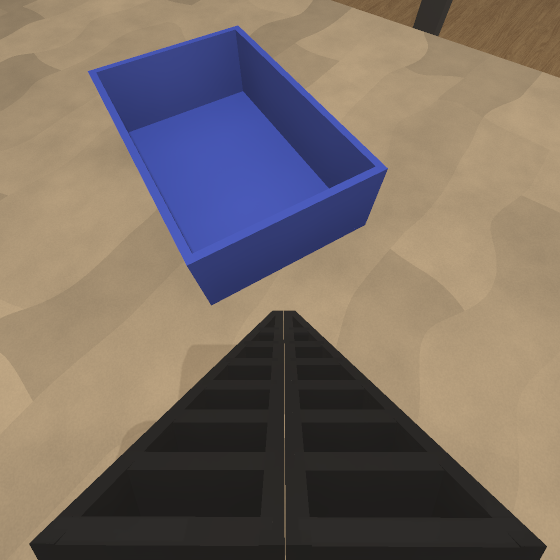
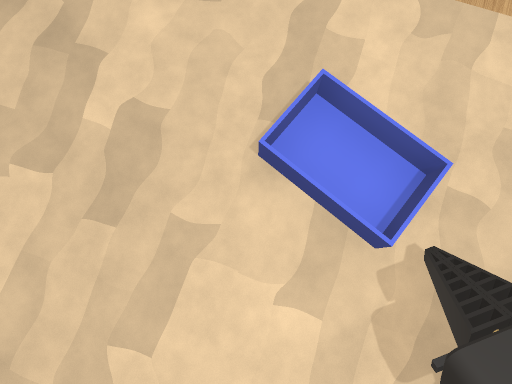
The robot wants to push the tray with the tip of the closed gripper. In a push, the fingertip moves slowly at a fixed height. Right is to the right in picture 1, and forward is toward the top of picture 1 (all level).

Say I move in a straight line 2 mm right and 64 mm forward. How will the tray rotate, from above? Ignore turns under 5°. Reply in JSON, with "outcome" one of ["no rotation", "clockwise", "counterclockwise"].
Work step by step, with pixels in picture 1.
The push goes from (283, 326) to (286, 205).
In picture 1, it goes mostly up.
The center of mass is at (228, 156). Projected to the push's height, it's at (225, 144).
The push's line passes right of the center of mass.
Pushing up, right of the center of mass, turns it counterclockwise.
Answer: {"outcome": "counterclockwise"}

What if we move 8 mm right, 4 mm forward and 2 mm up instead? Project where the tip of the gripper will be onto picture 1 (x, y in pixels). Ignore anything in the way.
(303, 314)
